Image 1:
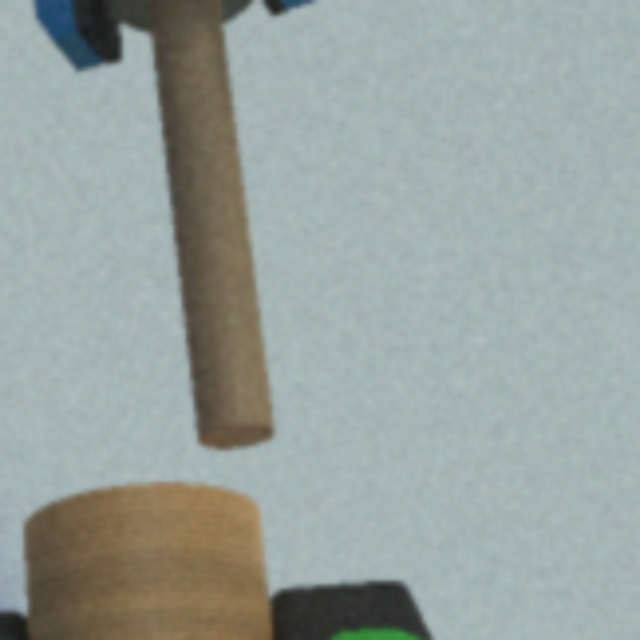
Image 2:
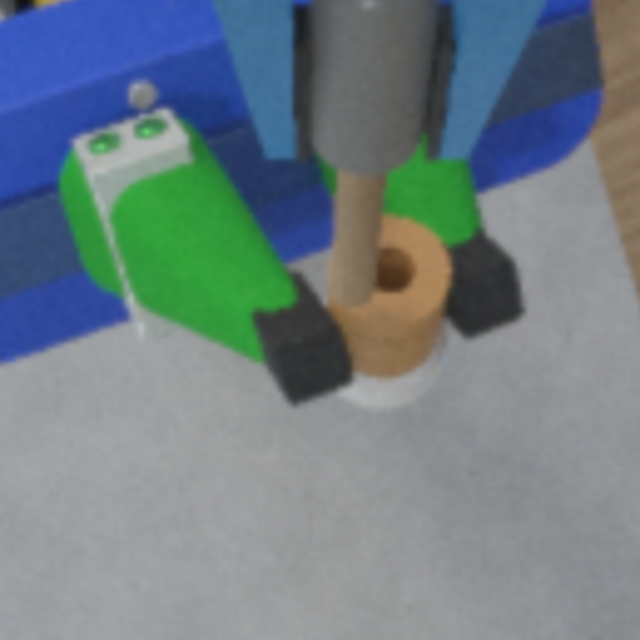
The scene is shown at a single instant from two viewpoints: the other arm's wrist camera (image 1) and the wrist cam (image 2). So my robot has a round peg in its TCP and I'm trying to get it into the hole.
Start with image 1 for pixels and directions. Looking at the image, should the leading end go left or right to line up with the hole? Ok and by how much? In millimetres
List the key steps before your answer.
Leading end at (236, 437), hole at (142, 523)
Gap along the axis ≈ 7.0 mm
Pushed straight in, it lands at (245, 531)
Its miss has a component of 102.7 px right
Scale that way ≈ 14.6 px/mm
Offset = 102.7 / 14.6 = 7.0 mm
=> left, 7.0 mm
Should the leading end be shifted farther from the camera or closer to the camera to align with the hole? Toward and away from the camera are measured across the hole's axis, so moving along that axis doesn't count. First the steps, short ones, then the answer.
Image 1: leading end at (236, 437), hole at (142, 523)
Image 2: leading end at (352, 288), hole at (390, 269)
Let g be the gap along the axis, d the offset away from image 1's camera, and s the offset to the right in image 1
s ≈ 7.0 mm
In image 1 it looks 5.5 mm out along the axis: 0.95 g - 0.31 d + 0.01 s = 5.5
In image 2 it looks -2.9 mm out along the axis: 0.44 g - 0.79 d - 0.42 s = -2.9
Solving: g = 7.0 mm, d = 3.8 mm
=> closer
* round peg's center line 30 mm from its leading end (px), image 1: (190, 59)
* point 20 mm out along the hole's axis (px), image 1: (121, 255)
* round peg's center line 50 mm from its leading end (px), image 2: (372, 45)
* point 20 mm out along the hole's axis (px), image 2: (399, 196)
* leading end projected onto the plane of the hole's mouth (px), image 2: (351, 311)
